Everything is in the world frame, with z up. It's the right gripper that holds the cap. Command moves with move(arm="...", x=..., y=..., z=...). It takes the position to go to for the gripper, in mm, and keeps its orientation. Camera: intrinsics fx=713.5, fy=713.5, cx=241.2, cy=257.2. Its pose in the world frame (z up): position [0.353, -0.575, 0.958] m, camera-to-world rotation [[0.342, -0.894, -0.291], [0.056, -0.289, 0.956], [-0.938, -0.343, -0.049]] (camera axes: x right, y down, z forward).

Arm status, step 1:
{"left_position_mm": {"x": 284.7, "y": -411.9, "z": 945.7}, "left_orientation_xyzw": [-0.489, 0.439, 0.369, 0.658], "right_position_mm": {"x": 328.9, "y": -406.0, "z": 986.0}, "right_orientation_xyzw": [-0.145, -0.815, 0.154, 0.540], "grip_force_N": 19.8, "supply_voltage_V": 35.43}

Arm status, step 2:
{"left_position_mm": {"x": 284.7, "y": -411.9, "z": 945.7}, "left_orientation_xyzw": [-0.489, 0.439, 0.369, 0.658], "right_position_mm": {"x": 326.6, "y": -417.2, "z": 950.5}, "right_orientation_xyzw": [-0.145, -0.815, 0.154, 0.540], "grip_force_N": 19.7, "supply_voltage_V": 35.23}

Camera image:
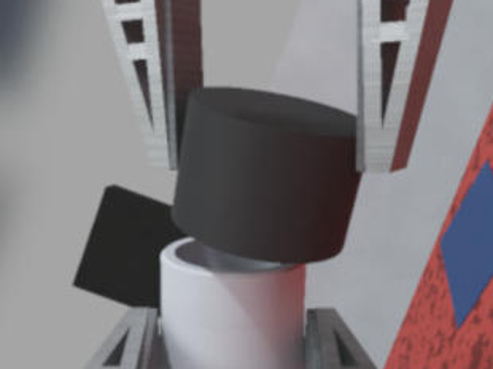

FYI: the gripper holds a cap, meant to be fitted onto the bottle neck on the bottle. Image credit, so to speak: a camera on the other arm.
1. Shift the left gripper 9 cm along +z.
move(arm="left", x=284.7, y=-411.9, z=1035.7)
